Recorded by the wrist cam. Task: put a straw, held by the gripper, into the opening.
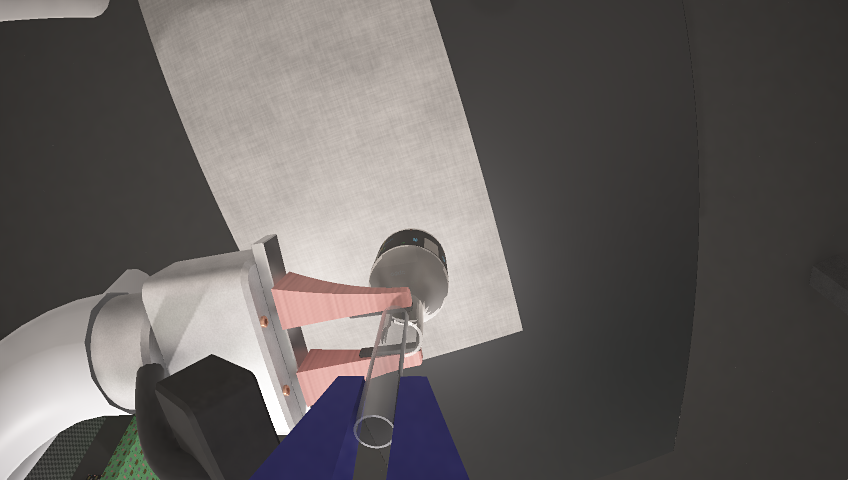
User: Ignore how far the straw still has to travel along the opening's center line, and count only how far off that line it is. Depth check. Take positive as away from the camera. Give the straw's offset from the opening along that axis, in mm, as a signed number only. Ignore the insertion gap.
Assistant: -10.0
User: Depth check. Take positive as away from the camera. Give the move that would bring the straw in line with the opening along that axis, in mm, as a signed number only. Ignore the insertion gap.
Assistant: +10.0
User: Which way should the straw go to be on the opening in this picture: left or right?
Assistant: right
